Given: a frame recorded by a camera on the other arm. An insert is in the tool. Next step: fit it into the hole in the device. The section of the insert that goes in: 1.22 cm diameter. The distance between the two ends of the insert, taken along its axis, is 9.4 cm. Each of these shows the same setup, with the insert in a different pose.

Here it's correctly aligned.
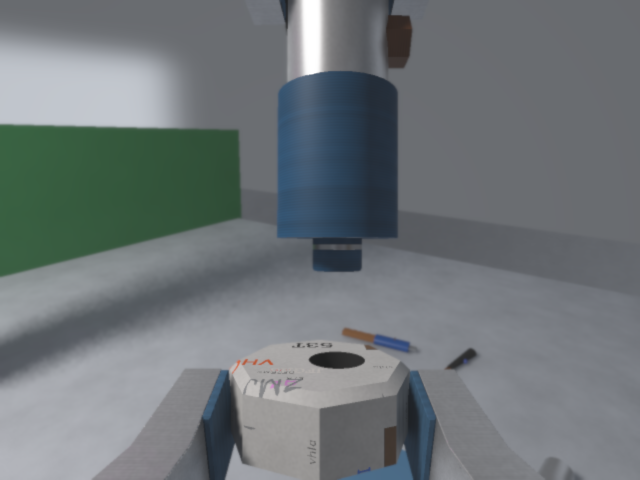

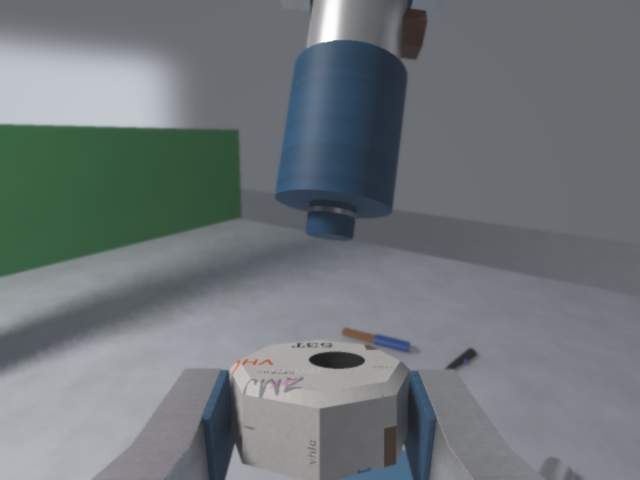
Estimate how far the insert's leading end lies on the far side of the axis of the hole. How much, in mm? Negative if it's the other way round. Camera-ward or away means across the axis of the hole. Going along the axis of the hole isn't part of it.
+0.8
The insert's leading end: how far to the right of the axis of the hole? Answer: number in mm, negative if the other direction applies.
-2.0
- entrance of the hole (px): (336, 359)
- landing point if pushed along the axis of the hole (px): (328, 358)
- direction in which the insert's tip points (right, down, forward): [-0.13, 0.98, -0.11]

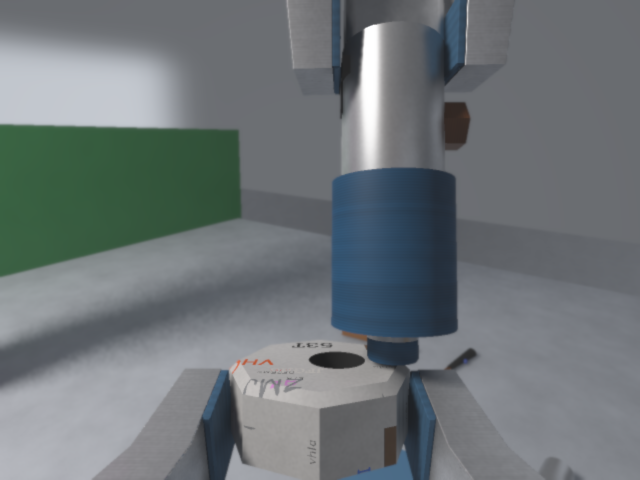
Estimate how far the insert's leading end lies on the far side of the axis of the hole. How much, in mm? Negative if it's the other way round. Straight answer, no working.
-0.9
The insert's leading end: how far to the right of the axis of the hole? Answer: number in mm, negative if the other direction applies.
+13.4
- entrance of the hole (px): (336, 359)
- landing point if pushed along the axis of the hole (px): (392, 362)
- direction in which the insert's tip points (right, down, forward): [-0.01, 1.00, -0.06]

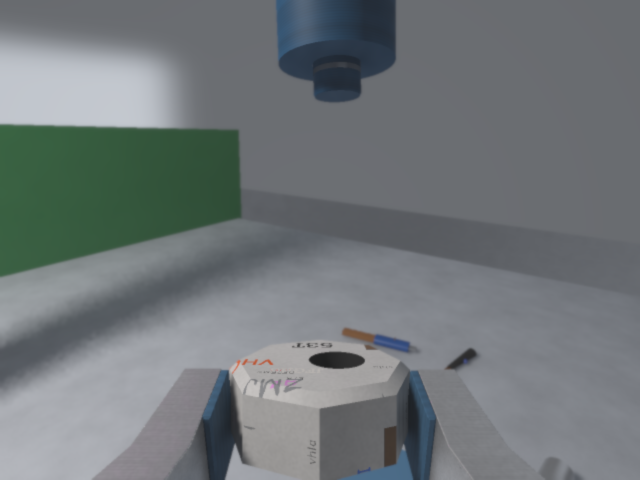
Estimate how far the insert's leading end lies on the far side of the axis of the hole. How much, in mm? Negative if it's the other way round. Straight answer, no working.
+2.7
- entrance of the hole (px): (336, 359)
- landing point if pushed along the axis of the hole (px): (336, 356)
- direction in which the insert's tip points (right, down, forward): [0.03, 0.99, 0.11]

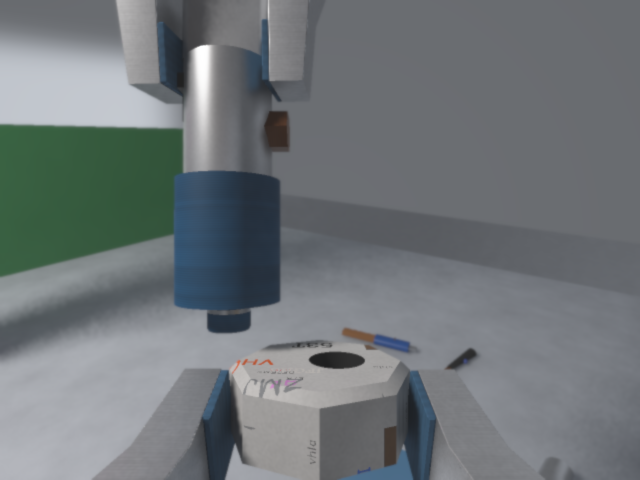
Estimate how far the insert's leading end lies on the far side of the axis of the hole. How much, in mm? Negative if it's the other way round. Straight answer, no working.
+18.5
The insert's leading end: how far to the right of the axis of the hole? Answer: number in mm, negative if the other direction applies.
-28.3
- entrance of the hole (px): (336, 359)
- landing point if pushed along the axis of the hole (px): (229, 342)
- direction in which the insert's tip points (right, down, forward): [0.00, 1.00, -0.01]

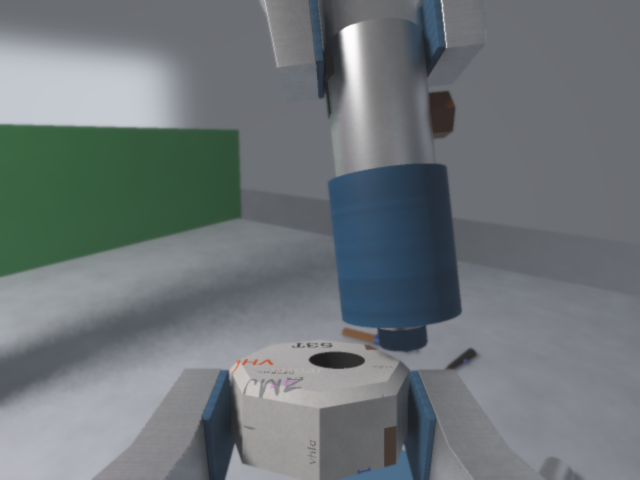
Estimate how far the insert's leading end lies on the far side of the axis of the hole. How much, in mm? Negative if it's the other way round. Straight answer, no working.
+4.8
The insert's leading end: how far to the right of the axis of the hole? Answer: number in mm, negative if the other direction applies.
+16.4
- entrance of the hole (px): (336, 359)
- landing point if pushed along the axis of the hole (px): (403, 356)
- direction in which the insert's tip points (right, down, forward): [0.11, 0.99, 0.00]

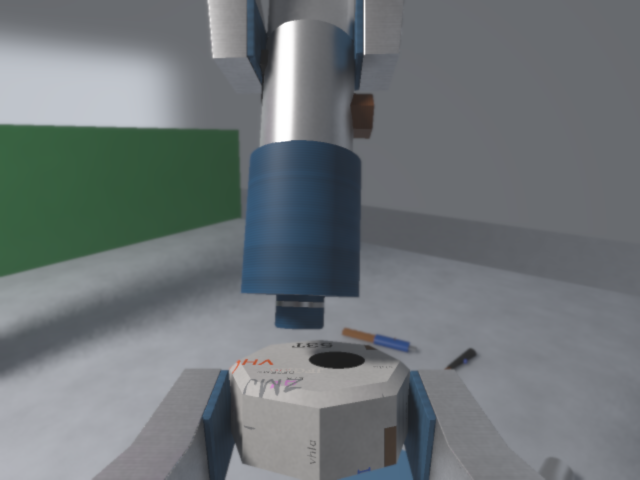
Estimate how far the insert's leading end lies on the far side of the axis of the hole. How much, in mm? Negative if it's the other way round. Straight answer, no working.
+0.6
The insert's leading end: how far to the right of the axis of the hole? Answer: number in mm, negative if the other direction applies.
-9.3
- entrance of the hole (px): (336, 359)
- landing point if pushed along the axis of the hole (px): (299, 358)
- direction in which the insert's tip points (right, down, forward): [-0.03, 0.99, -0.16]

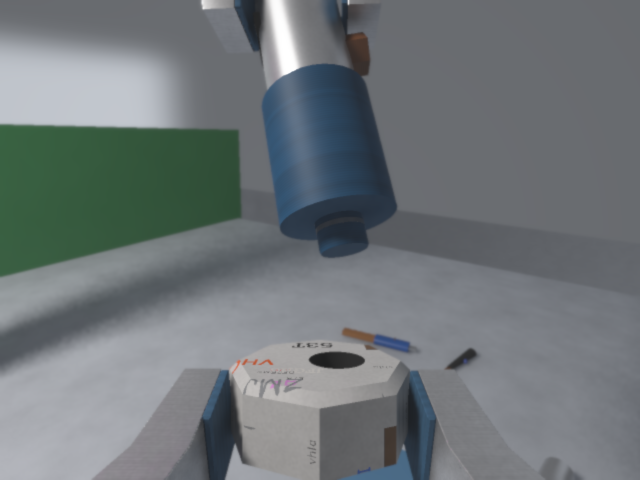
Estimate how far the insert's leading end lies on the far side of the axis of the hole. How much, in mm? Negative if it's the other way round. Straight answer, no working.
-1.4
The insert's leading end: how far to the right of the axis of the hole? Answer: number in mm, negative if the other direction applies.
+1.9
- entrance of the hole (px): (336, 359)
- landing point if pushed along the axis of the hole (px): (344, 361)
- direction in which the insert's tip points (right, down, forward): [0.17, 0.94, -0.29]
